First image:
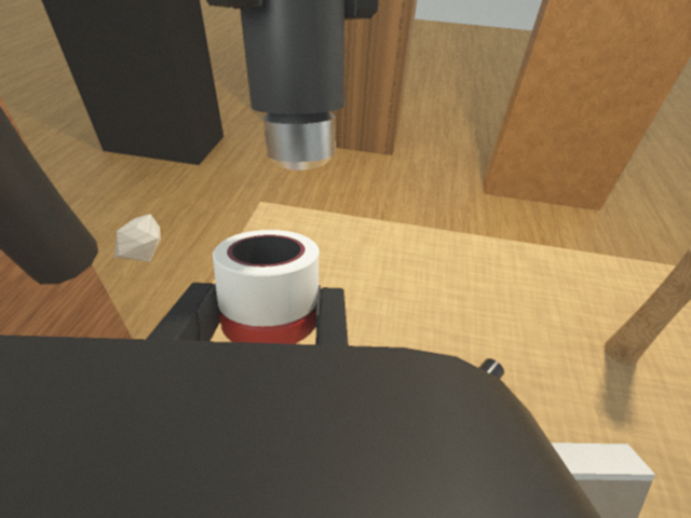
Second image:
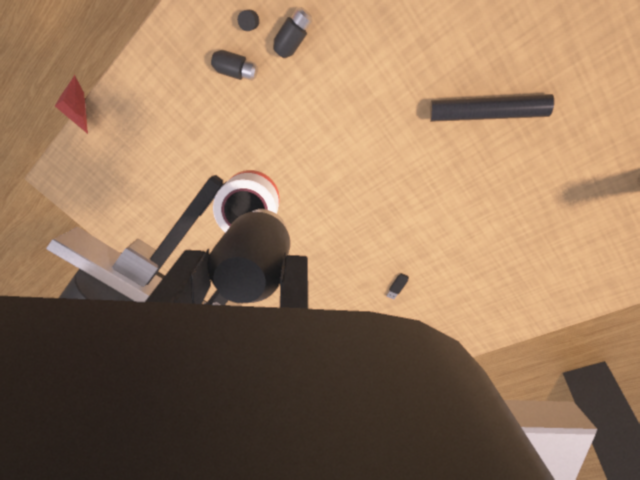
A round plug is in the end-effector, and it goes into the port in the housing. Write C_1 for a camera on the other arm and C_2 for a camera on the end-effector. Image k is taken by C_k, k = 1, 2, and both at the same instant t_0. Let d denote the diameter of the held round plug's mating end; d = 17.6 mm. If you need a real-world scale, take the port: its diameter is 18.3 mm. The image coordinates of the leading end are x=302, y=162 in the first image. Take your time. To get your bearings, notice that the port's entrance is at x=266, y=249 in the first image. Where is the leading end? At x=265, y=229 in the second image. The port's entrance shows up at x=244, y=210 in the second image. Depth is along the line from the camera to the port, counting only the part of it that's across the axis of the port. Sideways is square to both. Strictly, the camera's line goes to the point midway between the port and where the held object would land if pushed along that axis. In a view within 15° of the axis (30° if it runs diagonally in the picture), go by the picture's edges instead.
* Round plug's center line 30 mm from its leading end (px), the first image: x=294, y=30
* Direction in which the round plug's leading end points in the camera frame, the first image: [0.01, 0.88, 0.48]
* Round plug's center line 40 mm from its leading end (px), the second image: x=242, y=274

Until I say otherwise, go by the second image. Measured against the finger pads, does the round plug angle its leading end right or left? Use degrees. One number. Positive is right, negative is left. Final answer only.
4
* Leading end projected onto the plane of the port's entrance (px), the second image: x=270, y=212
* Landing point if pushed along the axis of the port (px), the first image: x=302, y=240

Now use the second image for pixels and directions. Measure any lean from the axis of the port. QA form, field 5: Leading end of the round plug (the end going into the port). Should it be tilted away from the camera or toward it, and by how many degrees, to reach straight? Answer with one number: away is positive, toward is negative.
2°

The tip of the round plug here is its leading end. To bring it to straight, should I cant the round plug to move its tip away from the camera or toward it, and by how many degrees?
Tip away from the camera, 2°
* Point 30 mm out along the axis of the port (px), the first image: x=261, y=134
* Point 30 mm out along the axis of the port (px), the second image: x=232, y=234

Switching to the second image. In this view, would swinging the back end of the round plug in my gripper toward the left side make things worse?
Yes

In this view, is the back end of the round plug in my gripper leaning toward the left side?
Yes
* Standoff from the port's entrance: 22.1 mm
